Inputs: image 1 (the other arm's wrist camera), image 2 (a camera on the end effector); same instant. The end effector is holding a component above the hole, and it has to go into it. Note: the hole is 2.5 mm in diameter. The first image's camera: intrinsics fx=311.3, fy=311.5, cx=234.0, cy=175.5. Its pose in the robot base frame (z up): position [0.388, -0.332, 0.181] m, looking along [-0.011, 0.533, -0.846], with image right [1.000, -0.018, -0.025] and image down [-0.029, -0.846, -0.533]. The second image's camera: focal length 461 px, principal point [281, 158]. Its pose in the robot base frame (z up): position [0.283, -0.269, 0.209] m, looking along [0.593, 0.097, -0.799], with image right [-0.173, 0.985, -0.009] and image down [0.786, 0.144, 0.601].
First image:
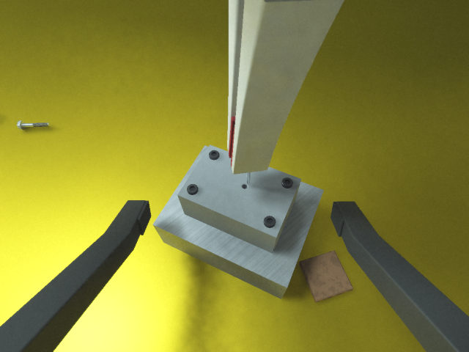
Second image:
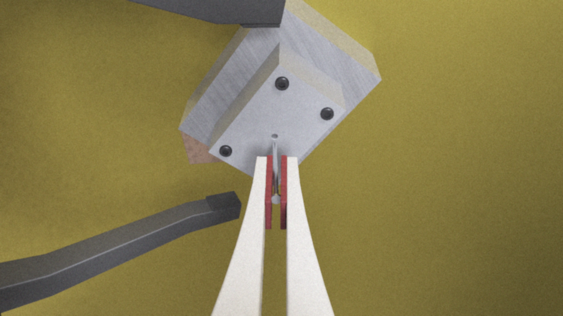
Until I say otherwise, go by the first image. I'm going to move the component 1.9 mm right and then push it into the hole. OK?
No. That move goes the wrong way. Shift the component 1.9 mm left. Then guide it straight in.
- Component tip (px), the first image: [248, 185]
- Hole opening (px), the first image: [244, 186]
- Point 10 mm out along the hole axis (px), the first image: [244, 175]
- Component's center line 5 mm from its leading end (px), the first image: [248, 179]
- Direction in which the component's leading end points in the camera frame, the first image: [0.05, 0.56, 0.83]
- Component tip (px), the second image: [274, 141]
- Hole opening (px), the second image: [274, 136]
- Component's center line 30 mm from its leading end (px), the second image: [275, 186]
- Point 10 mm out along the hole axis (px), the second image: [274, 150]
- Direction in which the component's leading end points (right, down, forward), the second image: [-0.03, -0.58, 0.81]
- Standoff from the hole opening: 0.6 mm
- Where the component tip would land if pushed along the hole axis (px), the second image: [274, 140]
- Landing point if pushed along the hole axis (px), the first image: [248, 185]

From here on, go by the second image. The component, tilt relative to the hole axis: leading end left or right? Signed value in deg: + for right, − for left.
-2
